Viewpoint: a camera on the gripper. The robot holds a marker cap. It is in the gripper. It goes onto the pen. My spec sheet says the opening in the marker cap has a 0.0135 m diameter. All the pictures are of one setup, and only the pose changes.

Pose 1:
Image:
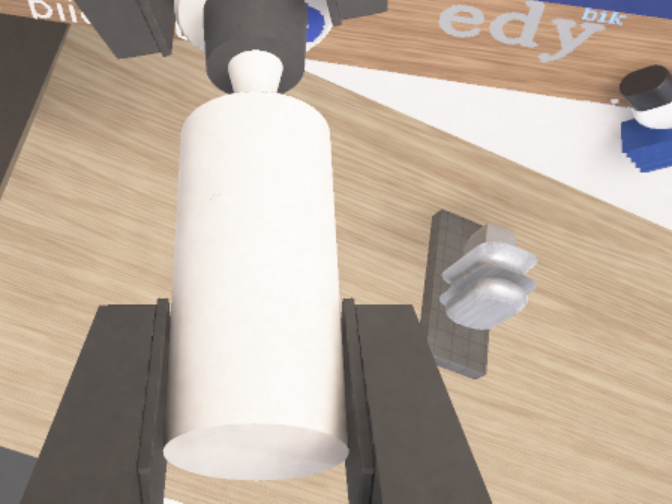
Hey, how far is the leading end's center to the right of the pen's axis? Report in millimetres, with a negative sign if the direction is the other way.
0.0
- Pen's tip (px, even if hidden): (255, 107)
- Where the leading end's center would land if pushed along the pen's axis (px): (255, 107)

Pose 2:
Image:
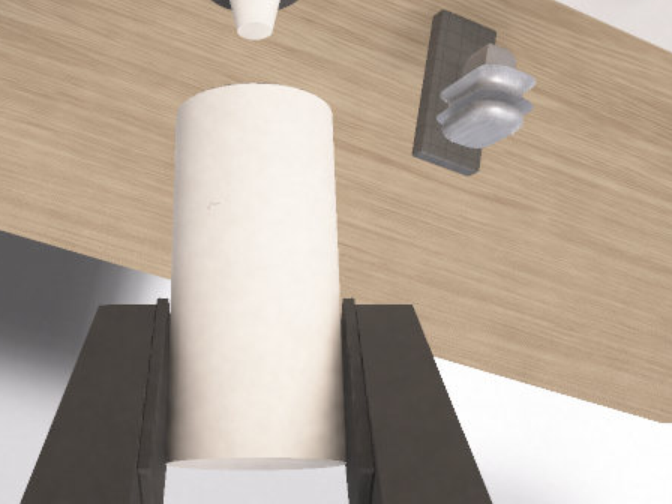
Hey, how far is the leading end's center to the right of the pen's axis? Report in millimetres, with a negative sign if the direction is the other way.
-0.1
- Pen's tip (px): (254, 31)
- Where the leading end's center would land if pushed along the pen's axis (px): (254, 30)

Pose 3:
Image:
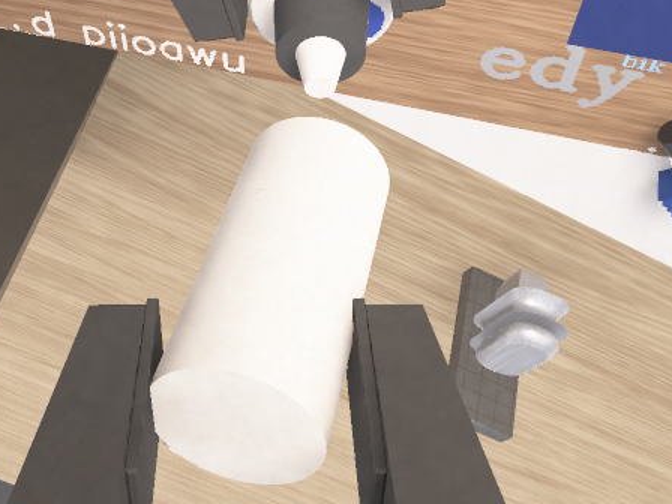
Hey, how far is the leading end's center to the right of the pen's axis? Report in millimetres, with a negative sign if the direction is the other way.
0.1
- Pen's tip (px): (319, 87)
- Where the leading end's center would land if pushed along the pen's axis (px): (320, 87)

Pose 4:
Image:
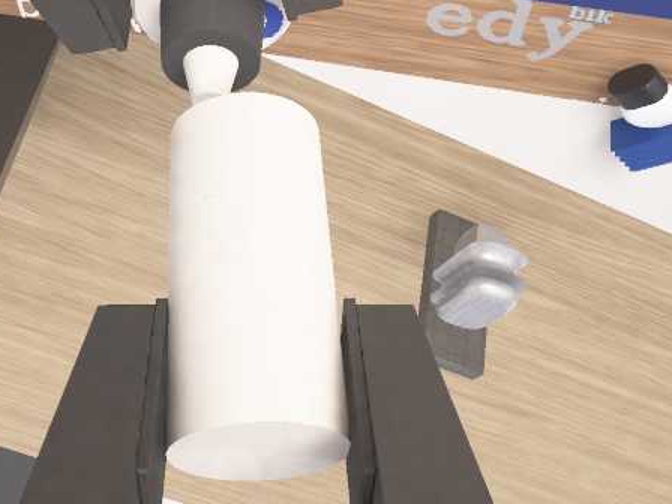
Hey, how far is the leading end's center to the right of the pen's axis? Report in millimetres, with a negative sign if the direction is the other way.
4.0
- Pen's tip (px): (209, 102)
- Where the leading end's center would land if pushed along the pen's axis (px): (244, 110)

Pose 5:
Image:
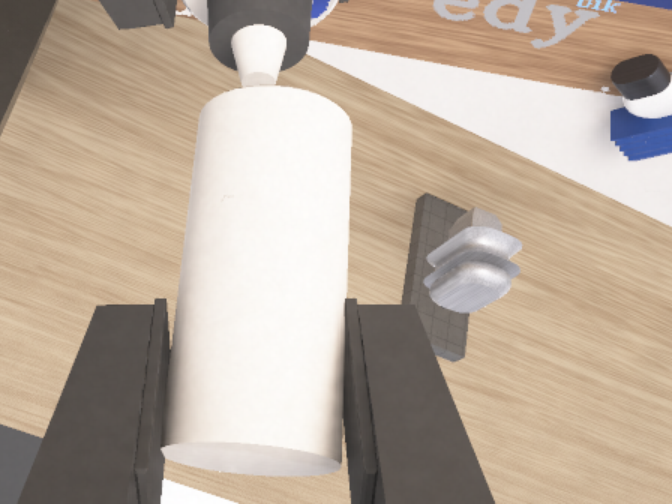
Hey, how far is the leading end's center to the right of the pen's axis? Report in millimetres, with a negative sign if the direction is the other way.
1.9
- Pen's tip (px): (258, 82)
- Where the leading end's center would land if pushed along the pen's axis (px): (275, 81)

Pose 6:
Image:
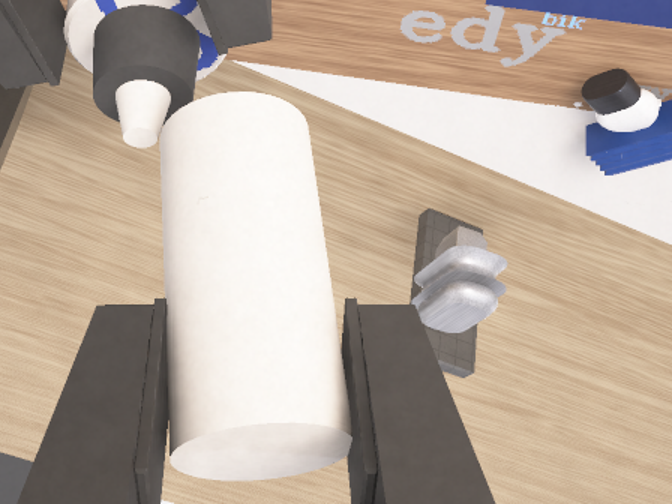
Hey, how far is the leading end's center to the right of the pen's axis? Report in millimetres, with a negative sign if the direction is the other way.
10.5
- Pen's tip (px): (140, 137)
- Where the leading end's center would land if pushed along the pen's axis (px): (234, 131)

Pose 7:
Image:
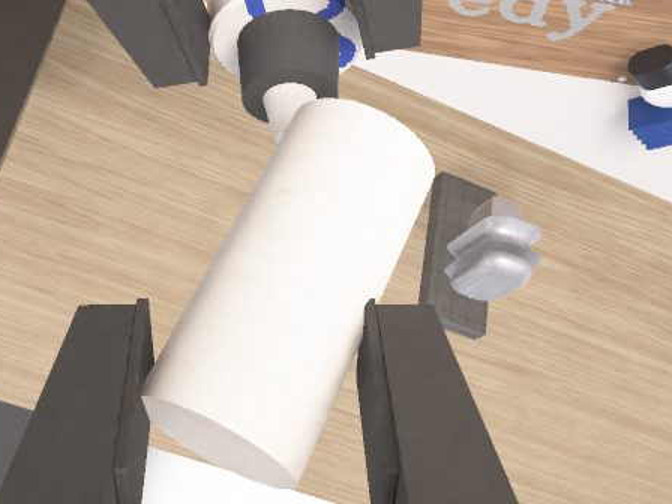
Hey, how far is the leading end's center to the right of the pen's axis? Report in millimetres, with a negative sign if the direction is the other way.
8.0
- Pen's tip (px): (290, 139)
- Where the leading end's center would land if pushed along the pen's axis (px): (359, 108)
